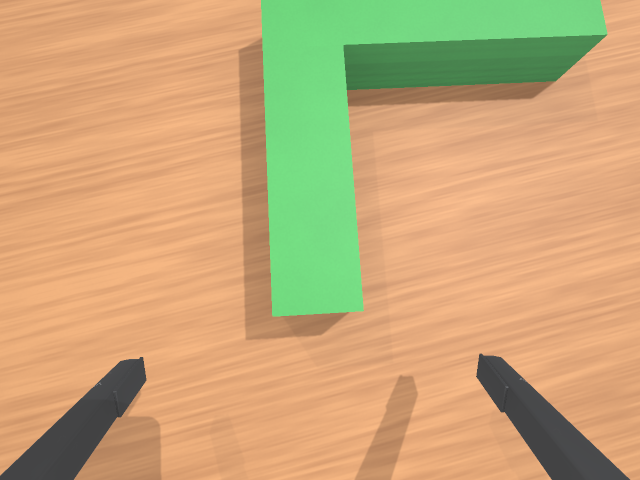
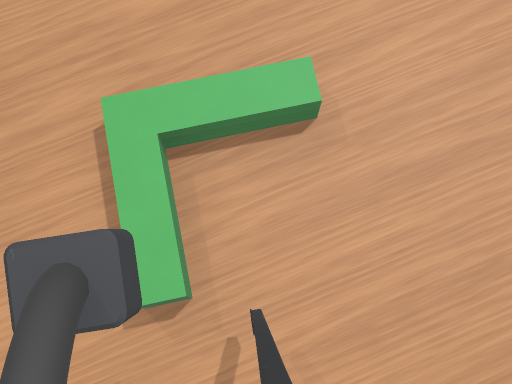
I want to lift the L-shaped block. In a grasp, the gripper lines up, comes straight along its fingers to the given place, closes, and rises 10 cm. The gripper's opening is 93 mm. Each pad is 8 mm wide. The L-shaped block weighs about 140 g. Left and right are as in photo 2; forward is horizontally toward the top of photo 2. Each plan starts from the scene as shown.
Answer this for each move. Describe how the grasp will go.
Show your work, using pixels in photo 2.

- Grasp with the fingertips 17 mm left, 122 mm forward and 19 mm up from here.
Open fingertips: [36, 99] and [216, 72]
Their height above the table: 51 mm
Way in: clear.
Between the pads: nothing. They close 25 mm short of it.
Answer: The fingers miss it, and close on air.

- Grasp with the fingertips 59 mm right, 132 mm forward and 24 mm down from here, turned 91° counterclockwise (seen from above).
Open fingertips: [259, 30] and [287, 175]
Their height above the table: 8 mm
Way in: clear.
The fingers overlap it by 22 mm from their tips.
Width at the pads: 27 mm
Once gripped, the pads press on it head-on.
Weight: about 140 g
Center of mass: [187, 155]
The pads can hold that.
Answer: It's held firmly, and lifts cleanly.

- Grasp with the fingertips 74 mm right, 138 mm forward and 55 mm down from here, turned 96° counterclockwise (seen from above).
Open fingertips: [276, 48] and [315, 178]
Their height above the table: -23 mm
Way in: a finger hits the table at [343, 163].
Answer: A finger hits the table on the way in.
